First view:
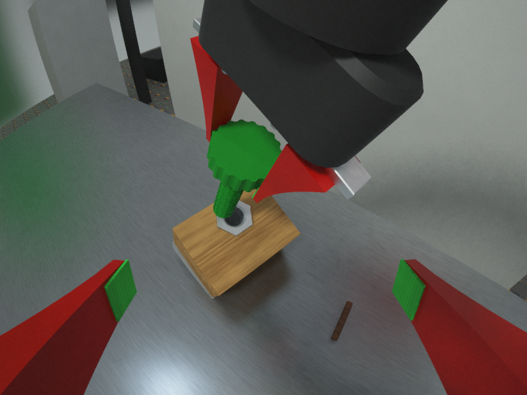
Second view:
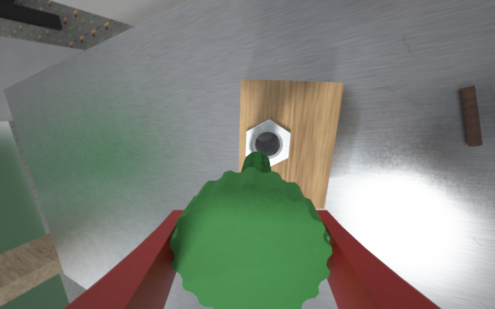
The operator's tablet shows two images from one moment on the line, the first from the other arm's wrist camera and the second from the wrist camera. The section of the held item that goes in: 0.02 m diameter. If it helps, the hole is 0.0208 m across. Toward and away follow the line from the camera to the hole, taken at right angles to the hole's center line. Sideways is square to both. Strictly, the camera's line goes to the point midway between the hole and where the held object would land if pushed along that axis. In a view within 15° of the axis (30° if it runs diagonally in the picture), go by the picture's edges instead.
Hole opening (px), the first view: [234, 215]
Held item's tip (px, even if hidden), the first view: [223, 208]
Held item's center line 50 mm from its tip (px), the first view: [232, 184]
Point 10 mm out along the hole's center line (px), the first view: [236, 212]
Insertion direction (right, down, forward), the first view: [-0.28, 0.38, 0.88]
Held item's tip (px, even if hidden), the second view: [257, 163]
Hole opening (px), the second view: [267, 144]
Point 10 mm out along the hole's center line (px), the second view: [268, 147]
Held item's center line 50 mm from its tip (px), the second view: [254, 191]
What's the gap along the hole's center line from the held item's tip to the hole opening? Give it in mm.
Can't tell exactly from this far: probably 6 to 24 mm. A closer look would help.
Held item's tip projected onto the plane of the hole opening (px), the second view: [256, 157]
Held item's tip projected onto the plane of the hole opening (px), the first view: [220, 214]
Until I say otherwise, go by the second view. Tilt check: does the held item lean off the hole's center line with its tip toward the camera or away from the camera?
Away
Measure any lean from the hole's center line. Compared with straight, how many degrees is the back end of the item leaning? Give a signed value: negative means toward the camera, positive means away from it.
-2°
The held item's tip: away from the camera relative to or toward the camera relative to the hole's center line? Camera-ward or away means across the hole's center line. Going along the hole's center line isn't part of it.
Away
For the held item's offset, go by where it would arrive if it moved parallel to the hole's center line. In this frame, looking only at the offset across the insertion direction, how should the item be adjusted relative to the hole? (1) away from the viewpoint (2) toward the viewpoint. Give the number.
2
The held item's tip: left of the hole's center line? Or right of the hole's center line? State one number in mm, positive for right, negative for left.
-10.6
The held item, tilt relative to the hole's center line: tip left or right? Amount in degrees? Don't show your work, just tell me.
Right, 2°
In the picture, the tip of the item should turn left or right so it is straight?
left
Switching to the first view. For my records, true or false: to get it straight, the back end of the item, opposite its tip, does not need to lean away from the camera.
True
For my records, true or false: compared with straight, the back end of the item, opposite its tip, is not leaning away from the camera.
False
